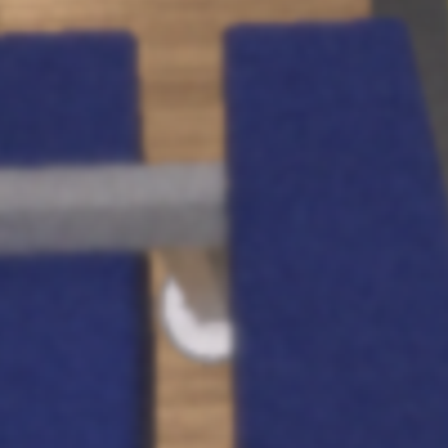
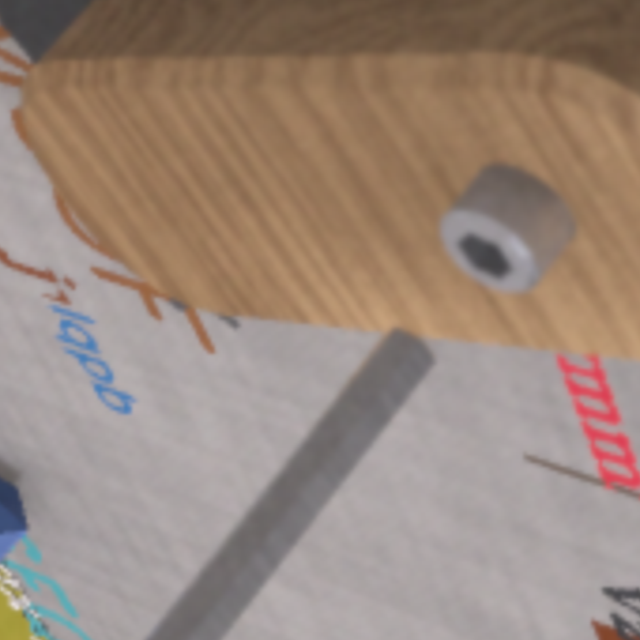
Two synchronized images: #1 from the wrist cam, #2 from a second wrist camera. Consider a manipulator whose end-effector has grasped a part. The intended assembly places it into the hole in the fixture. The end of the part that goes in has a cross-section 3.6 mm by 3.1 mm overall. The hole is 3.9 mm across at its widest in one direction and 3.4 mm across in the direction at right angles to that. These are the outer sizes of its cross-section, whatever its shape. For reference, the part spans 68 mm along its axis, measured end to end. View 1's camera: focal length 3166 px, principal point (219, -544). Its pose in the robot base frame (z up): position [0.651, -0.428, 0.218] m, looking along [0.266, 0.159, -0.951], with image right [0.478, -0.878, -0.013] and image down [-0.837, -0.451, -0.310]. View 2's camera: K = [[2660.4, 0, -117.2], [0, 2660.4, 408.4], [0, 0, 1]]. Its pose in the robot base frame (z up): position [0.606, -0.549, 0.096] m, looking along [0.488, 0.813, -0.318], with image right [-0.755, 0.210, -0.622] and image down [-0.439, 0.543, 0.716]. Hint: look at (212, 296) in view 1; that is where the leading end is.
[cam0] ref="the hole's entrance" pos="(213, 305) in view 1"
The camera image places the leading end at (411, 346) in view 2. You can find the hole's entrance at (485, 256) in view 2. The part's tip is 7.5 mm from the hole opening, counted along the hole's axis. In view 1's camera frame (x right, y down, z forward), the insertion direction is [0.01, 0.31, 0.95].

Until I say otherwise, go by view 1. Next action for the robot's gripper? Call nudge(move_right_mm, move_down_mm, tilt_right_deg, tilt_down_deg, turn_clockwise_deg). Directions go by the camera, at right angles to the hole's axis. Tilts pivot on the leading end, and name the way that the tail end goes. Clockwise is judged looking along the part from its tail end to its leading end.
nudge(-0.1, 0.1, 0, 0, 0)
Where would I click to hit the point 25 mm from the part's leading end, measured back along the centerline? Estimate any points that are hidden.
(203, 270)
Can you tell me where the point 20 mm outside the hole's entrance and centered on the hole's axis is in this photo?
(207, 285)
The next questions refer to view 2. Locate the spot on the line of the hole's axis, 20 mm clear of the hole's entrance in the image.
(289, 504)
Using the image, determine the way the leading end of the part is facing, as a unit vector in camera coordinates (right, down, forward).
[0.62, -0.72, 0.32]
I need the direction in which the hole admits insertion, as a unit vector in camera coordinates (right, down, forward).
[0.62, -0.72, 0.32]
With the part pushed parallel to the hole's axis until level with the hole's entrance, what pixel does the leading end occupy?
(483, 255)
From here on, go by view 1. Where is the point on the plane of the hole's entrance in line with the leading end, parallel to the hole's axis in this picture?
(214, 303)
